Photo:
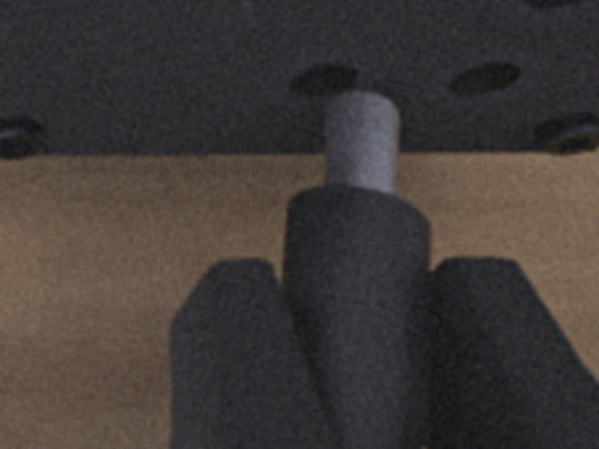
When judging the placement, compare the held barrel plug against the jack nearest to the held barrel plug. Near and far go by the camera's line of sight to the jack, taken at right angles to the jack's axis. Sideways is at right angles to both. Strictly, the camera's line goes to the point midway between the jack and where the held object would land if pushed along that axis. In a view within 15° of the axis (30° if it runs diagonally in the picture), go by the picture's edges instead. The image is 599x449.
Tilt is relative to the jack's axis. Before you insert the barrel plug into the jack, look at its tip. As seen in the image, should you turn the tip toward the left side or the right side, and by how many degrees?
The left side, 17 degrees
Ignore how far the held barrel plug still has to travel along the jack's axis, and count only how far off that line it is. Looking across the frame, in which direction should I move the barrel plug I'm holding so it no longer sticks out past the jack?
To the left.
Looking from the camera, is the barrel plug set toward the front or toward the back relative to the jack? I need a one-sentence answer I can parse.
It is set toward the back.
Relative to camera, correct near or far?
Near
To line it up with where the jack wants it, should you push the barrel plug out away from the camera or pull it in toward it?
Pull in
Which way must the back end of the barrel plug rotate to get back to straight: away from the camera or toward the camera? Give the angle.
Away from the camera, 9°
